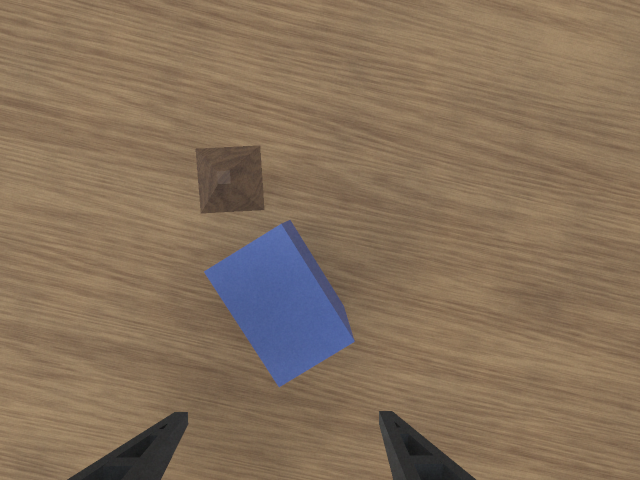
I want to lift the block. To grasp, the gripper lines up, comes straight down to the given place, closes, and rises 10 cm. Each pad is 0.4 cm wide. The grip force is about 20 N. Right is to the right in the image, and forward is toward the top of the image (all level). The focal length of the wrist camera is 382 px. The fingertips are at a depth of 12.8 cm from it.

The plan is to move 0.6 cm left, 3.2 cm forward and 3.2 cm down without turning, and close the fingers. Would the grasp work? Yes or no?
No

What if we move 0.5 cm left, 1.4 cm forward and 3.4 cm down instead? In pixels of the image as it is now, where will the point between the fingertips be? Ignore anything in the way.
(278, 341)

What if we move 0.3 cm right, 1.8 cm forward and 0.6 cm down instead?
(293, 357)

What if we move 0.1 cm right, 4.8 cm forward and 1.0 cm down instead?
(289, 270)

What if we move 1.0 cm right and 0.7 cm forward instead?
(313, 396)
